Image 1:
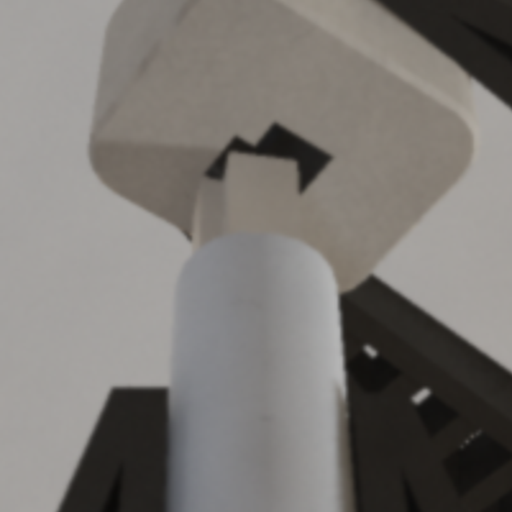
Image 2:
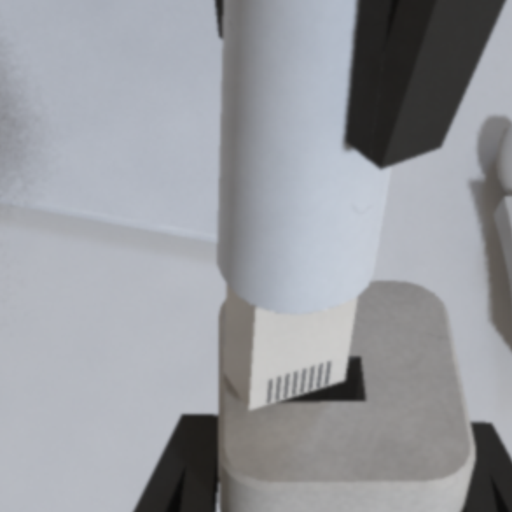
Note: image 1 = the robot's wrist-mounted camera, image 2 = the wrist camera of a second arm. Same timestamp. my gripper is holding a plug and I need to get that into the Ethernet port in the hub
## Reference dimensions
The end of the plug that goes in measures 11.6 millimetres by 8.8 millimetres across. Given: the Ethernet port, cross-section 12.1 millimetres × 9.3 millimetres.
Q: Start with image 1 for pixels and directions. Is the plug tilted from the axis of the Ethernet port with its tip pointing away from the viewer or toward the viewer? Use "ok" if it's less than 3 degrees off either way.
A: ok

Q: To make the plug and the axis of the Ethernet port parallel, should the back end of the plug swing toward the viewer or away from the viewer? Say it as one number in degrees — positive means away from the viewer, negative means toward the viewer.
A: 2

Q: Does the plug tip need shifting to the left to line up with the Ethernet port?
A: no

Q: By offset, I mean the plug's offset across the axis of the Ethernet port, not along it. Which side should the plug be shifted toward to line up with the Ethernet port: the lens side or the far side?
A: the lens side

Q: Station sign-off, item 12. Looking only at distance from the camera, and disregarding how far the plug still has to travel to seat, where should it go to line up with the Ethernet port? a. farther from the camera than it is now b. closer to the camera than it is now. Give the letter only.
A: b

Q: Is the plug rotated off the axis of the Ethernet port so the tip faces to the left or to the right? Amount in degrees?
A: left, 1 degree

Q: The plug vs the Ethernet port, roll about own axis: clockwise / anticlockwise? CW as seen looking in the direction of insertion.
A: anticlockwise

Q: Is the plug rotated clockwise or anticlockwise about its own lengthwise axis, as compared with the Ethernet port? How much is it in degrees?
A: anticlockwise, 25 degrees
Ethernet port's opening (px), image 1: (267, 182)
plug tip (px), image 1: (251, 205)
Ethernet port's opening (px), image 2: (308, 378)
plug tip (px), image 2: (283, 377)
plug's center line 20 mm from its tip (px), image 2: (298, 224)
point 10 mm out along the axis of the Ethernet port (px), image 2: (313, 308)
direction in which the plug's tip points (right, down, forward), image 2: [-0.03, 0.63, 0.77]
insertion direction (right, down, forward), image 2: [0.02, 0.63, 0.77]
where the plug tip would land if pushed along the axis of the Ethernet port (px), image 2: (283, 379)
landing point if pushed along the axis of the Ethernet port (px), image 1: (251, 202)
